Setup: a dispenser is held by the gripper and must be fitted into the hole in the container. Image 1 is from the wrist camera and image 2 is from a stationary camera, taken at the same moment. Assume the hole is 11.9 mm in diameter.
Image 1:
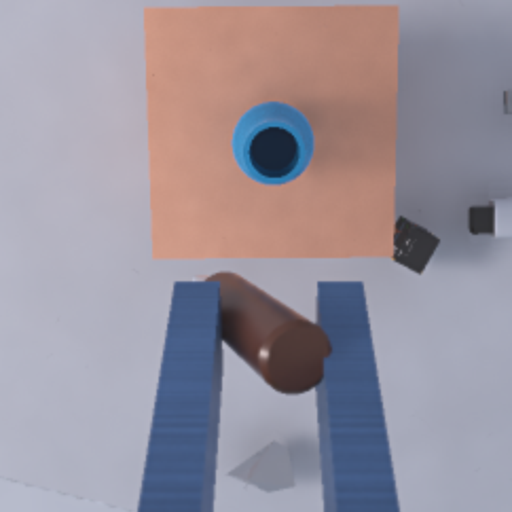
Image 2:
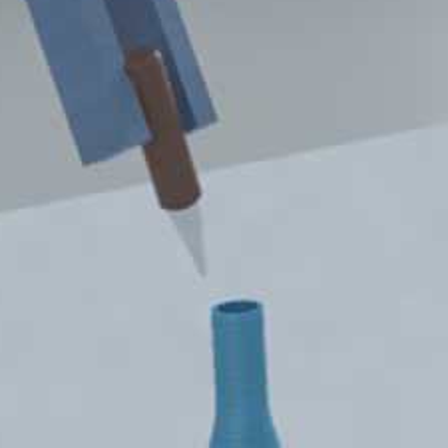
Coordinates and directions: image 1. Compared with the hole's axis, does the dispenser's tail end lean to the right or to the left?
Right
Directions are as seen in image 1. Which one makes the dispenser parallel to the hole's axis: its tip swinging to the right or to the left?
Right
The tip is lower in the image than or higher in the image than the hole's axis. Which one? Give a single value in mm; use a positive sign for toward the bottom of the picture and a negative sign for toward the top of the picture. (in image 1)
30.0
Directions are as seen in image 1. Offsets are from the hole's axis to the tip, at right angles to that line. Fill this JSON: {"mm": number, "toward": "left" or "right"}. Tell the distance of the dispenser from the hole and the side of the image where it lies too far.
{"mm": 18.6, "toward": "left"}
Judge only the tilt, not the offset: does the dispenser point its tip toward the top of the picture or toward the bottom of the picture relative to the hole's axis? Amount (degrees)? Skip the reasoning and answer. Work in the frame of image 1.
Down, 0.3°
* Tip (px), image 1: (196, 279)
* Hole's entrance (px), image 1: (274, 152)
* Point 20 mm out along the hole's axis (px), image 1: (274, 157)
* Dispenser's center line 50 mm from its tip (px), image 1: (259, 328)
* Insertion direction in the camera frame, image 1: [0.00, -0.20, 0.98]
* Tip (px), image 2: (204, 274)
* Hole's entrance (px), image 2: (237, 307)
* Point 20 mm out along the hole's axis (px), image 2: (233, 235)
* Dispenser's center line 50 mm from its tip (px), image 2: (157, 122)
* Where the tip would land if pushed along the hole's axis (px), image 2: (204, 276)
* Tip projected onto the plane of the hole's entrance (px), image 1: (196, 278)
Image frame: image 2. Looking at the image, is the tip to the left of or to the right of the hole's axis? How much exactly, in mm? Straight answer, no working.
Left, 8.7 mm
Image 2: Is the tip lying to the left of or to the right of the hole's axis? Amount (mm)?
Left, 8.7 mm
